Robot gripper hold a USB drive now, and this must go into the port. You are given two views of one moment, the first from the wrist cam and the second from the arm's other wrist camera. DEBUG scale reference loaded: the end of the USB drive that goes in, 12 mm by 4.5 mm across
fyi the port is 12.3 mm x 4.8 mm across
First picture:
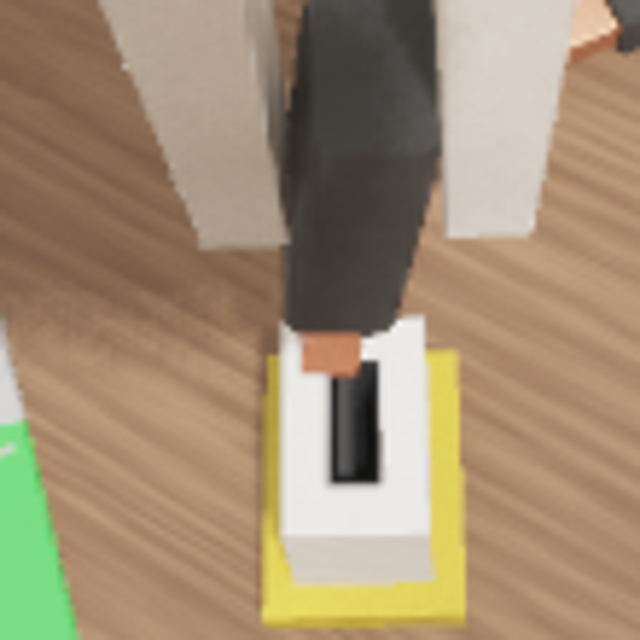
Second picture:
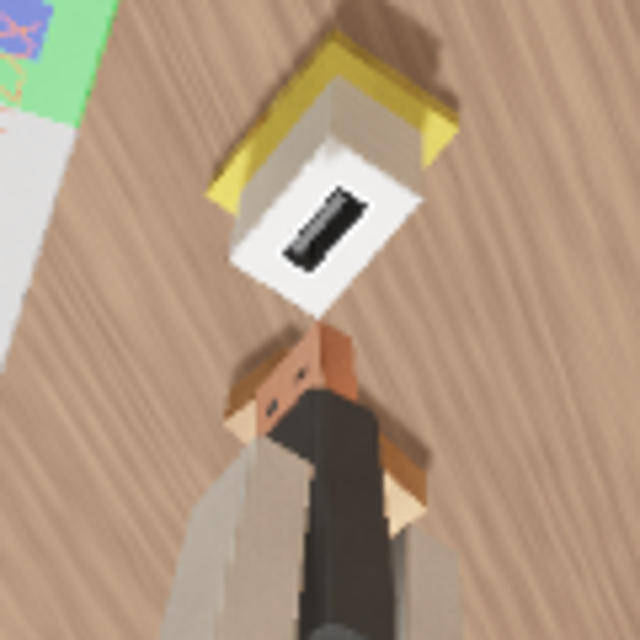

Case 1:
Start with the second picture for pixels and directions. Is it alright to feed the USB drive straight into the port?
No. Tilt the USB drive's rear end 6° left and 5° toward the camera, pivoting on its tip. Shift the USB drive 0.7 mm right. Then push it straight in.
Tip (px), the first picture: (327, 307)
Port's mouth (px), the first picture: (354, 423)
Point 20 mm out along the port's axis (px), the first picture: (342, 345)
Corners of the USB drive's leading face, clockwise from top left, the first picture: (298, 239), (352, 239), (356, 377), (300, 377)
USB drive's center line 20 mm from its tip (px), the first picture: (346, 207)
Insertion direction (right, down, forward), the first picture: [0.05, 0.49, 0.87]
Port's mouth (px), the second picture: (324, 231)
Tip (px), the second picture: (303, 364)
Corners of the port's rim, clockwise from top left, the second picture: (338, 184), (370, 206), (310, 276), (278, 255)
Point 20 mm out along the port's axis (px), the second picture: (314, 320)
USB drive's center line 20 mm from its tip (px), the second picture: (310, 497)
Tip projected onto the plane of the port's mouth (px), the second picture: (318, 228)
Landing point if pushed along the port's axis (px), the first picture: (346, 425)
